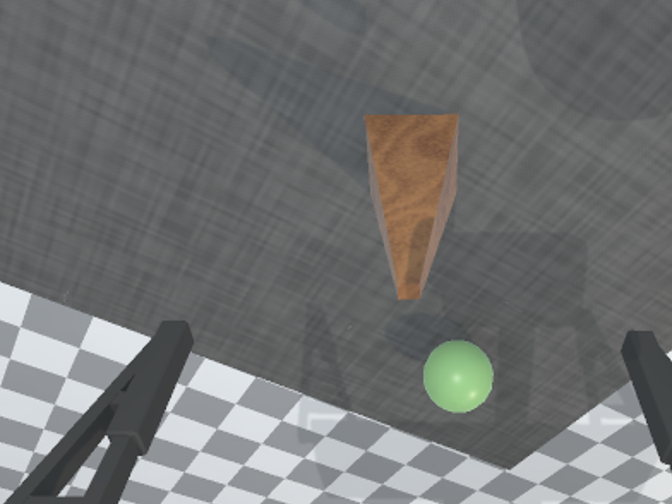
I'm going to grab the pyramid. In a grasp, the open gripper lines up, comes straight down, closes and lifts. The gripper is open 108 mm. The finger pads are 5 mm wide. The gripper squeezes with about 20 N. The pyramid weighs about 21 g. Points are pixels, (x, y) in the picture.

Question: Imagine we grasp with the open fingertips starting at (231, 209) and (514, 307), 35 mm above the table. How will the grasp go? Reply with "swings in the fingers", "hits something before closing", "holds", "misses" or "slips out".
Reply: misses
